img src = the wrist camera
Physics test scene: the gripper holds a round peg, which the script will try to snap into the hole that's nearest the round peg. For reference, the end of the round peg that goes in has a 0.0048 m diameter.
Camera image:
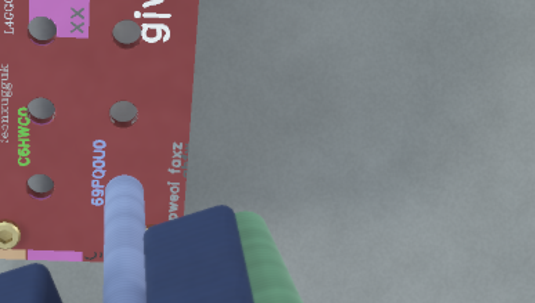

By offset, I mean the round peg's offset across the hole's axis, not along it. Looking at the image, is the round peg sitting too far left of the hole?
Yes

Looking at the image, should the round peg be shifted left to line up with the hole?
No

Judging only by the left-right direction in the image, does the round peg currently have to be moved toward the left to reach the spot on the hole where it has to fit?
No

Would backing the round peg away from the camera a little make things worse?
Yes

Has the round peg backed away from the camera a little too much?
Yes

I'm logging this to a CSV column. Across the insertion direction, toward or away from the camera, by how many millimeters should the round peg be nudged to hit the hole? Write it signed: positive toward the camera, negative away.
1
